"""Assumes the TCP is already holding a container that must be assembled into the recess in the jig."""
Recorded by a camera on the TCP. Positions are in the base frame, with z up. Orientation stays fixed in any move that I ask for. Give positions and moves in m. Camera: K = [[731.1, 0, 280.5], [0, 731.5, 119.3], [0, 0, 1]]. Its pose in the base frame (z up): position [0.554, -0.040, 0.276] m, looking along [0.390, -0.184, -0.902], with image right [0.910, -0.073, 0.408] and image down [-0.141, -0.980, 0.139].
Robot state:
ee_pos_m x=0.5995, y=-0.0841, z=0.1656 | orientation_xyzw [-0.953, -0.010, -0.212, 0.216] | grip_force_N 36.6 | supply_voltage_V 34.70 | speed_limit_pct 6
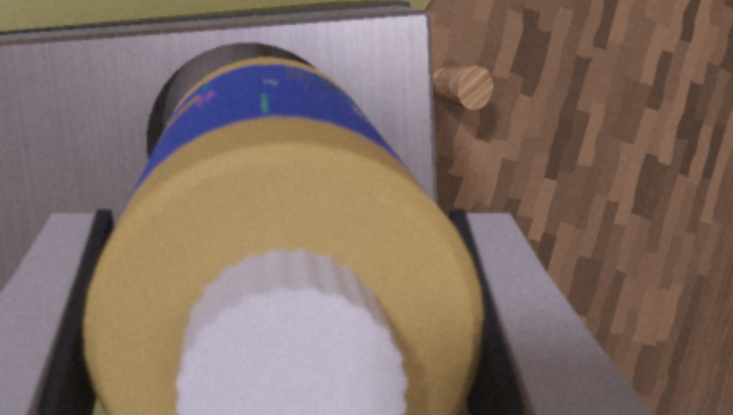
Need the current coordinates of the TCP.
x=0.5995, y=-0.0841, z=0.1656
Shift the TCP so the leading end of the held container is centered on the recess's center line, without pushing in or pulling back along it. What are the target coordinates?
x=0.5944, y=-0.0828, z=0.1633
